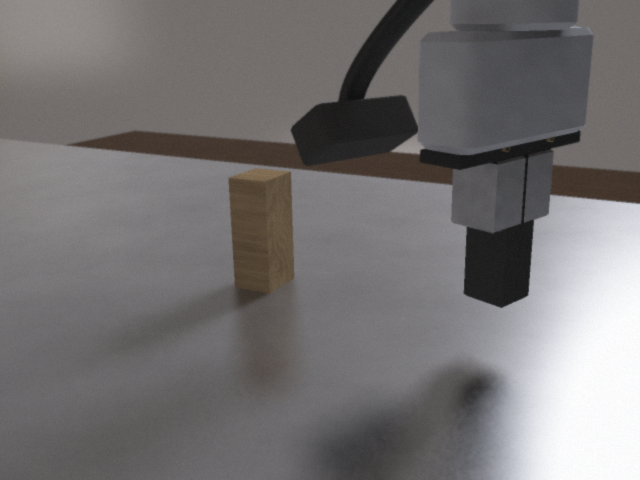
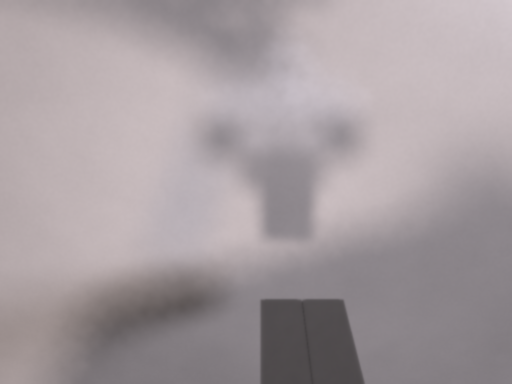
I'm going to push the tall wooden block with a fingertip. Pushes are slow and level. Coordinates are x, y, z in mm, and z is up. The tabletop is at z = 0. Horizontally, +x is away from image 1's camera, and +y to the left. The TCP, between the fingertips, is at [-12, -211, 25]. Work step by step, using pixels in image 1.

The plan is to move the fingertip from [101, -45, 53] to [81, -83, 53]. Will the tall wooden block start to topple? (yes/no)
Center of mass: [262, 229]
Path: [196, 193] to [252, 200]
The push is 53 mm up, and the edge of the base is 13 mm past the center of mass.
Tipping takes table friction over about 0.2, and most tables have more.
Answer: yes
